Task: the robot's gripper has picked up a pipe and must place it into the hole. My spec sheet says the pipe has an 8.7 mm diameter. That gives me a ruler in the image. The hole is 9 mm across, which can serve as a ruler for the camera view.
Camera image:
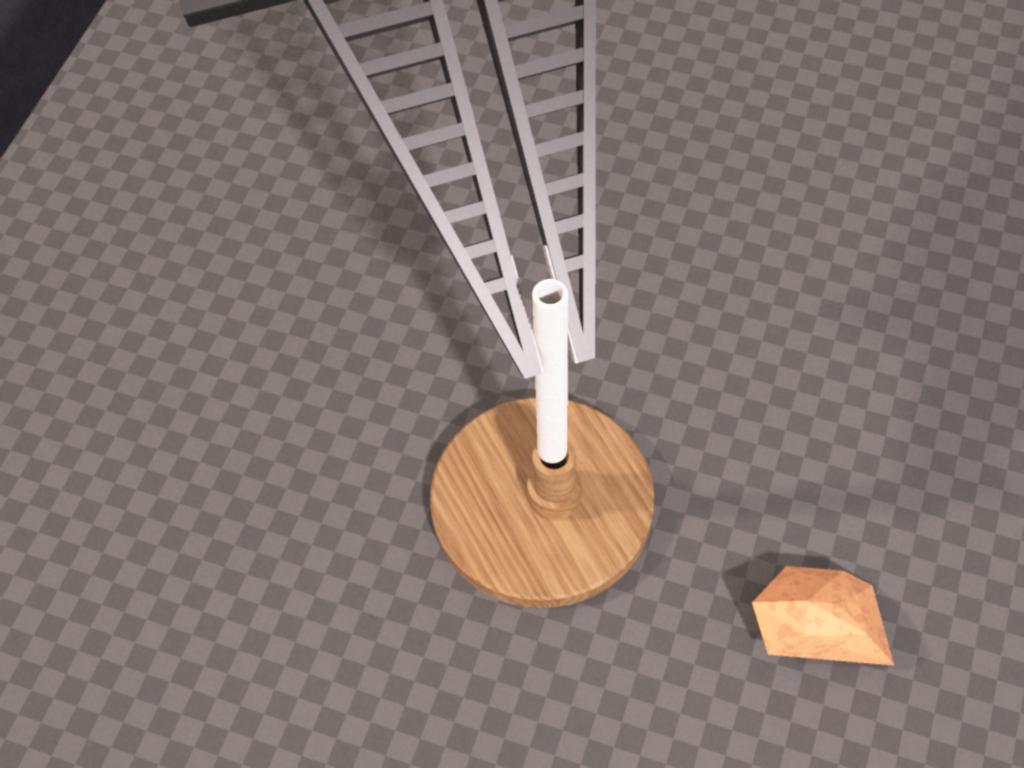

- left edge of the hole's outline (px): [539, 456]
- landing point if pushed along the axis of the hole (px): [552, 464]
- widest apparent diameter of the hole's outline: 29 px
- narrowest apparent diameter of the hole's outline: 26 px
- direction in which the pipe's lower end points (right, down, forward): [0.03, 0.50, 0.87]
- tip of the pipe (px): [552, 449]
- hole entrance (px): [554, 456]
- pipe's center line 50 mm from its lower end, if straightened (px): [550, 363]
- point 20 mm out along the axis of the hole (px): [553, 425]
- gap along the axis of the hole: 9.5 mm

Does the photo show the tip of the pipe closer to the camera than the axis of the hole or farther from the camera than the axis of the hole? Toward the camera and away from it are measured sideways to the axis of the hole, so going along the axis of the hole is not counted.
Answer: closer
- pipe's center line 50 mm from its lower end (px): [551, 363]
